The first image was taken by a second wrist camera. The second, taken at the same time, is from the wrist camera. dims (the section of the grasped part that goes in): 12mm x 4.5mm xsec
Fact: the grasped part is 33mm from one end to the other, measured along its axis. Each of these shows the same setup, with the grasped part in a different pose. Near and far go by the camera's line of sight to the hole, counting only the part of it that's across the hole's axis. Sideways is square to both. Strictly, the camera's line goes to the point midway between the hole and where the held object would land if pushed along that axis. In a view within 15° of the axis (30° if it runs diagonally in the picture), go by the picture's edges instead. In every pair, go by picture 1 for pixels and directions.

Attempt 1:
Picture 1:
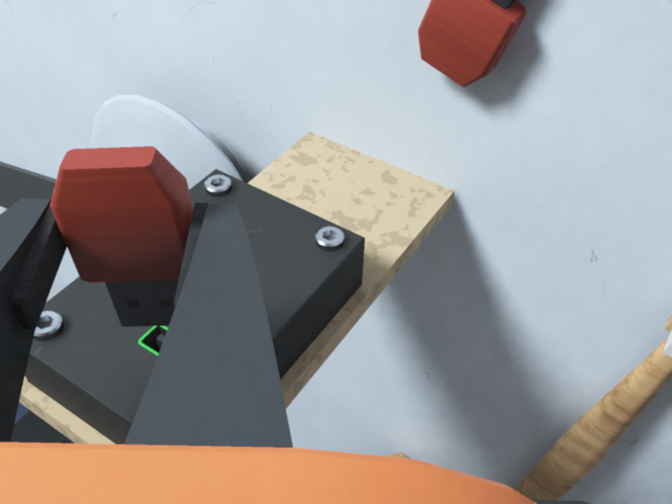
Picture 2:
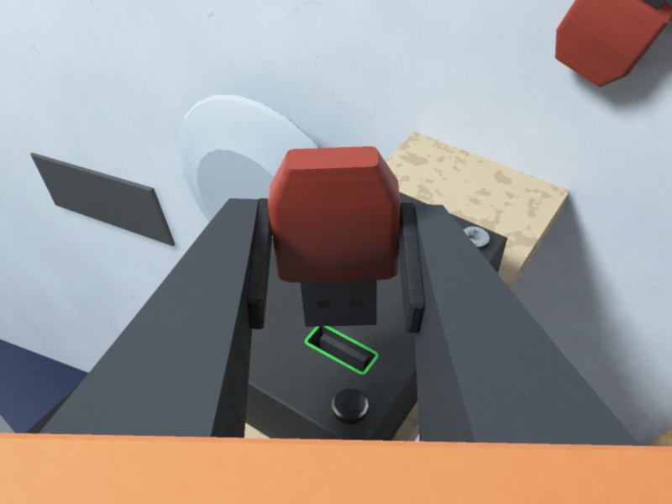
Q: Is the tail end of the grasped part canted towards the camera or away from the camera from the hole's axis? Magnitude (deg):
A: away, 4 degrees
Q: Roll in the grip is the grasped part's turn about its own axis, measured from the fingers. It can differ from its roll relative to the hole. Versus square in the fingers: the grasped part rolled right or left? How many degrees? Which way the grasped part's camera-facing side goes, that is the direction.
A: 0 degrees
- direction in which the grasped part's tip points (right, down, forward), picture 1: [0.04, 0.74, 0.67]

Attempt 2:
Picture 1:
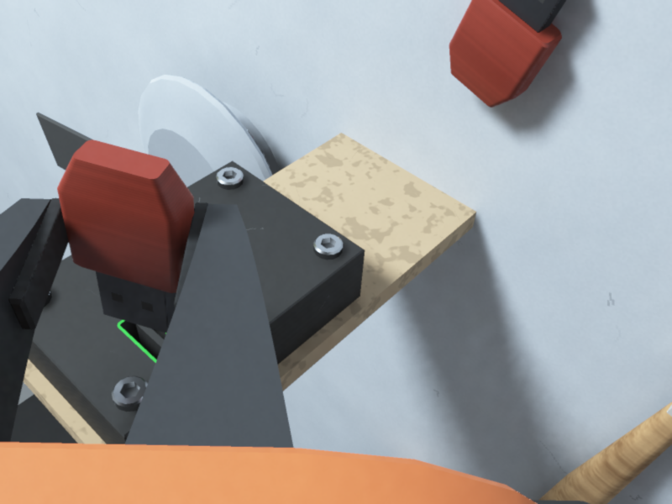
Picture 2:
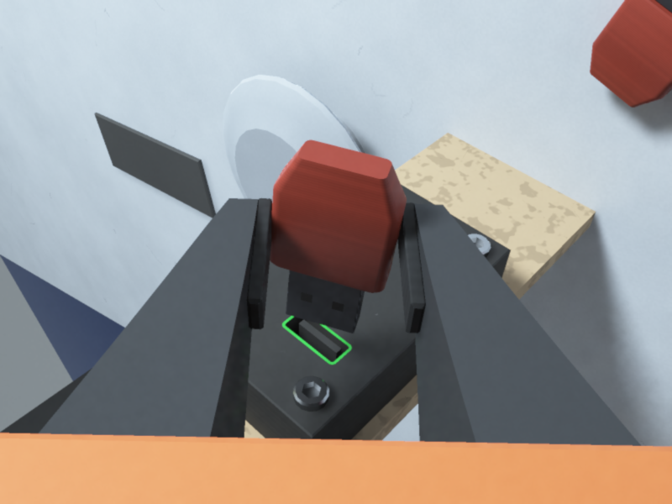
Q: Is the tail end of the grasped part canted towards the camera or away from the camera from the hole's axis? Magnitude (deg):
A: away, 1 degree
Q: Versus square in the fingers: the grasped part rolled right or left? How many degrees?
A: left, 16 degrees
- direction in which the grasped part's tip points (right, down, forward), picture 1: [-0.11, 0.72, 0.68]

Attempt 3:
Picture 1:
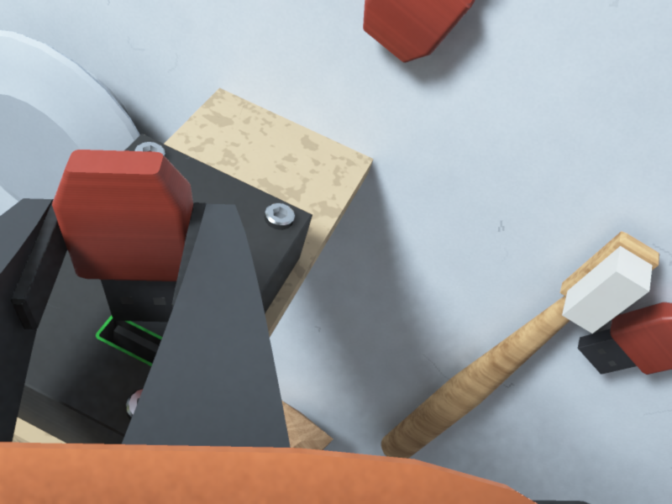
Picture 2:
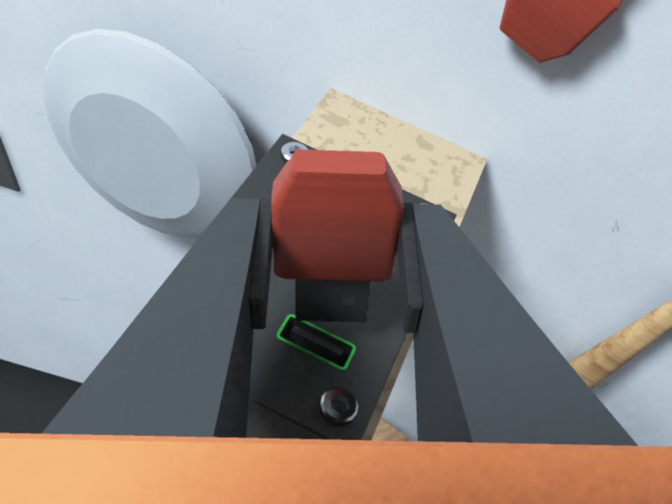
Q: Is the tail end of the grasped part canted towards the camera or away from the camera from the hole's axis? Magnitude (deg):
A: away, 6 degrees
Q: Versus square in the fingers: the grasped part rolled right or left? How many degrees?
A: 0 degrees
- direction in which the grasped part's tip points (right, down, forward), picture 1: [-0.04, 0.70, 0.72]

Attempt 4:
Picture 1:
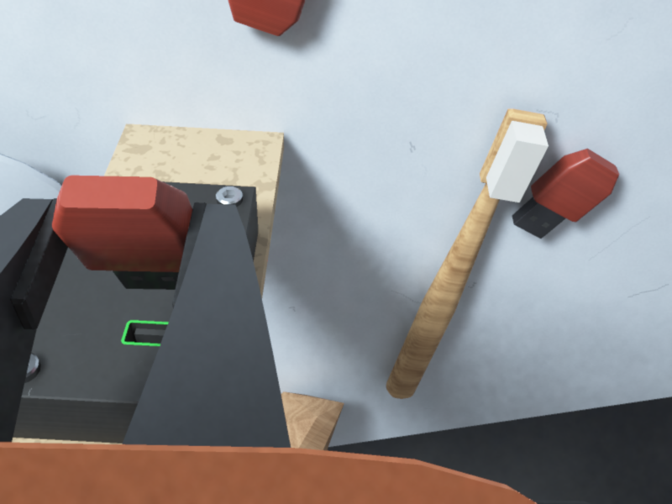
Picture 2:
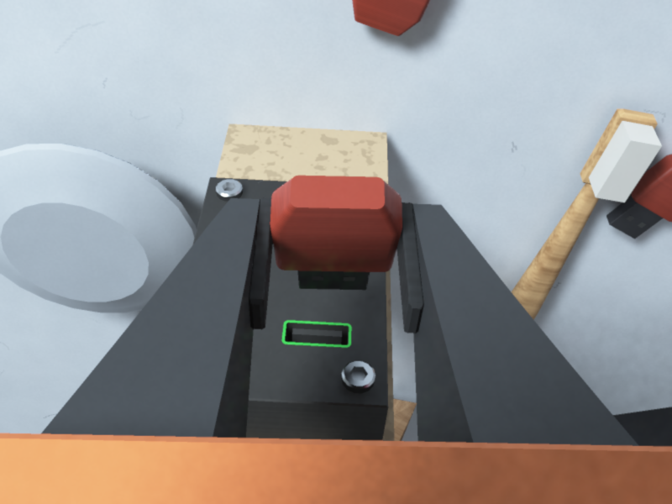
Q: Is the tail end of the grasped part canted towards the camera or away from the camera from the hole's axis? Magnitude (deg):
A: towards, 20 degrees
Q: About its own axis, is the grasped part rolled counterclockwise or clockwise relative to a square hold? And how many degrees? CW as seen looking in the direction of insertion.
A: 0 degrees
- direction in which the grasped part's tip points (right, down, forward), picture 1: [-0.02, 0.40, 0.92]

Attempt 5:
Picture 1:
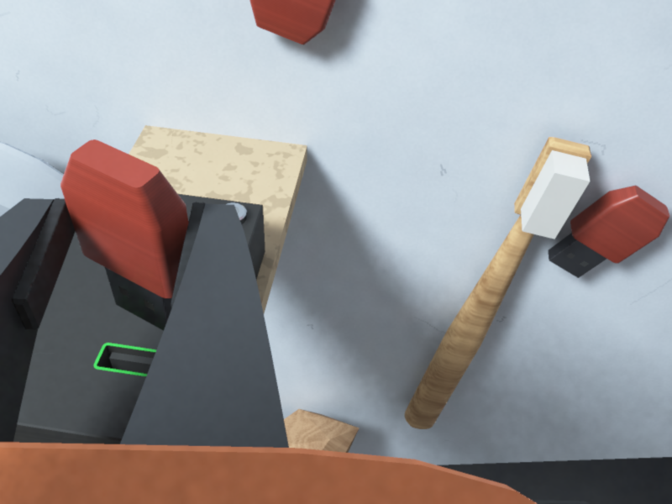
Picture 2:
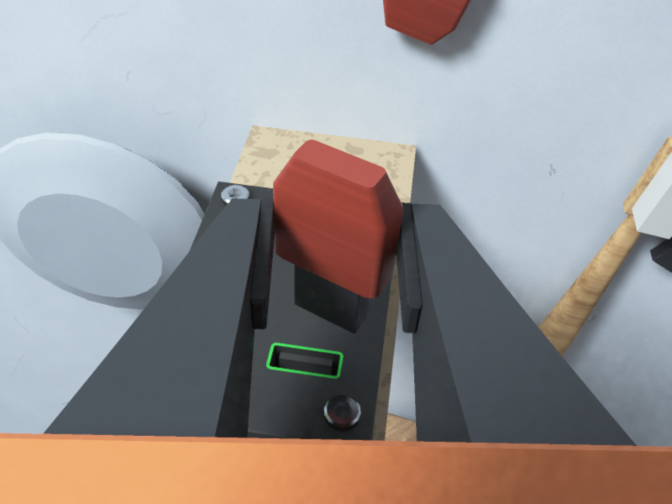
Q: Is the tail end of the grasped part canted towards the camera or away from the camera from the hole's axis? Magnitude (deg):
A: towards, 1 degree
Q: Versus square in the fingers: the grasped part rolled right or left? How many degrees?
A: left, 30 degrees
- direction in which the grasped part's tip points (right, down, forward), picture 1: [-0.04, 0.69, 0.73]
